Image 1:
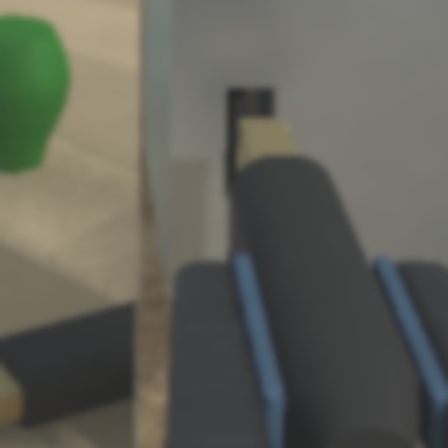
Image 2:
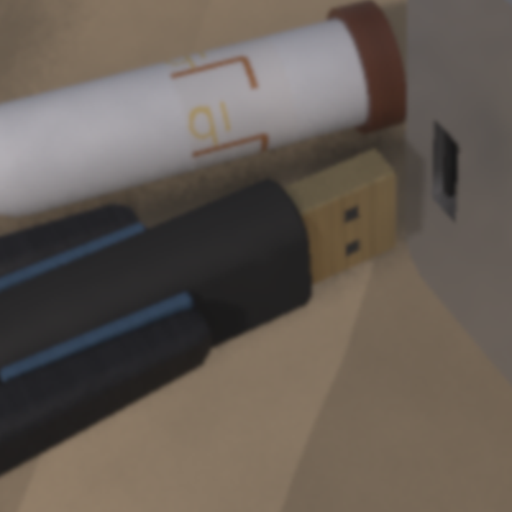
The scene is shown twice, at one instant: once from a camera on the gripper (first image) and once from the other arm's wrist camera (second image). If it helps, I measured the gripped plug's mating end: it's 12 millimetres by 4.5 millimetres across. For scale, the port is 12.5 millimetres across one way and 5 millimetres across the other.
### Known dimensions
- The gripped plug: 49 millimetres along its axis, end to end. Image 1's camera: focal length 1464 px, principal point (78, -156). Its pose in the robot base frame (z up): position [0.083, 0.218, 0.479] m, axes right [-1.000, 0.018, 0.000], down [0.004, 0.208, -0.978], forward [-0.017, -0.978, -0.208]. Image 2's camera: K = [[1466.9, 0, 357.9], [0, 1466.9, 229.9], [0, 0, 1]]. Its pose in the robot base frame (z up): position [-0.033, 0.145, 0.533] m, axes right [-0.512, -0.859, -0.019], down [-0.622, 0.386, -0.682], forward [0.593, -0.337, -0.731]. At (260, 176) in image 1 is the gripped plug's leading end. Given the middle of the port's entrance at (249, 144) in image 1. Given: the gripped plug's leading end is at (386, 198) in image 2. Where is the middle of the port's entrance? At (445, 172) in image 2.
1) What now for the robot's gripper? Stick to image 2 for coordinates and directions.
It's lined up and straight, so guide it straight in.
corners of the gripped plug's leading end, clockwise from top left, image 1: (239, 118), (285, 118), (282, 233), (236, 233)
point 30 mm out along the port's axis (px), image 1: (298, 293)
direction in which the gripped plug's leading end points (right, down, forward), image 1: [-0.02, -0.21, 0.98]
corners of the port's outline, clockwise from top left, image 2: (433, 117), (459, 144), (455, 224), (431, 197)
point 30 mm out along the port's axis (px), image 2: (205, 278)
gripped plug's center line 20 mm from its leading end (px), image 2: (224, 270)
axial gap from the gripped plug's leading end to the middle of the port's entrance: 8 mm
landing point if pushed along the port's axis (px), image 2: (445, 172)
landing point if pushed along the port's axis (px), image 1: (250, 143)
